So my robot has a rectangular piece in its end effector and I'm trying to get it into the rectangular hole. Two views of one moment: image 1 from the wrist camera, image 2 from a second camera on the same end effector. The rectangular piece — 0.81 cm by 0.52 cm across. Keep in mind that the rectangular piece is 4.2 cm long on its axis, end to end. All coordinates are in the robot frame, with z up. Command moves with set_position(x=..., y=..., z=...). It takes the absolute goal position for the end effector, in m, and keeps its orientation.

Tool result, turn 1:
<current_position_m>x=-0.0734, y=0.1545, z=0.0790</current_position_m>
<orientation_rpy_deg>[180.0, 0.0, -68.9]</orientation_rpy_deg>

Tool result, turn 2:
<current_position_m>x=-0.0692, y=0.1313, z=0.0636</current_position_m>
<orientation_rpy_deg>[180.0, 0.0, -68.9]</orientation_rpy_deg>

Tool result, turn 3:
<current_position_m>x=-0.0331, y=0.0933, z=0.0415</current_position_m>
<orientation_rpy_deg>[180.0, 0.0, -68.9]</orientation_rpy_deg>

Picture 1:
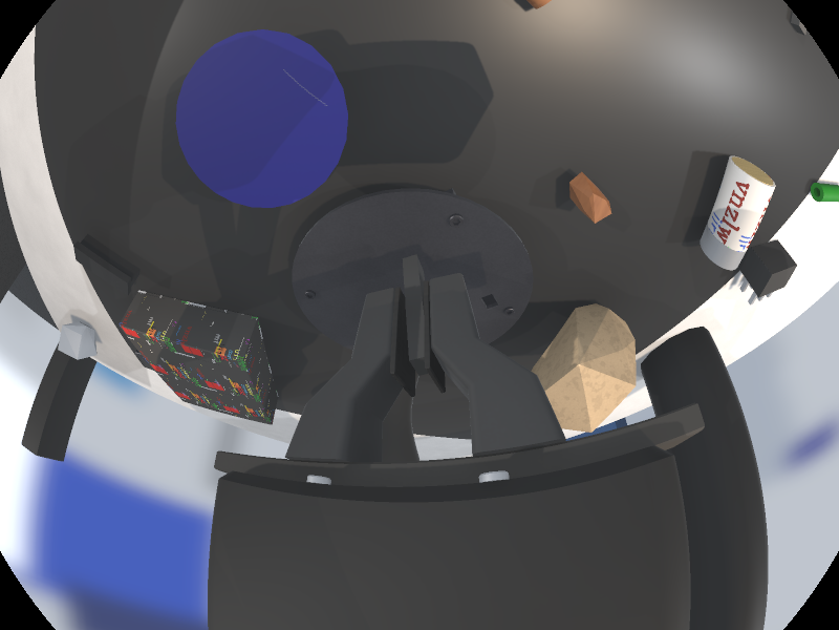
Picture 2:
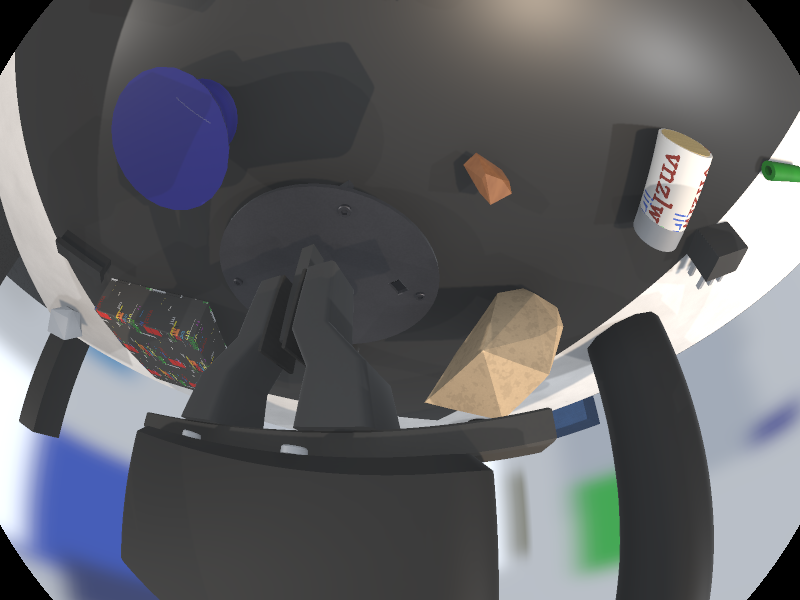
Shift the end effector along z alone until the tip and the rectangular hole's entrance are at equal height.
set_position(x=-0.0331, y=0.0933, z=0.0373)

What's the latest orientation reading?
[180.0, 0.0, -68.9]

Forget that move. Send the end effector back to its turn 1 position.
set_position(x=-0.0734, y=0.1545, z=0.0790)

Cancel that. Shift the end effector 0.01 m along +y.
set_position(x=-0.0331, y=0.1033, z=0.0415)
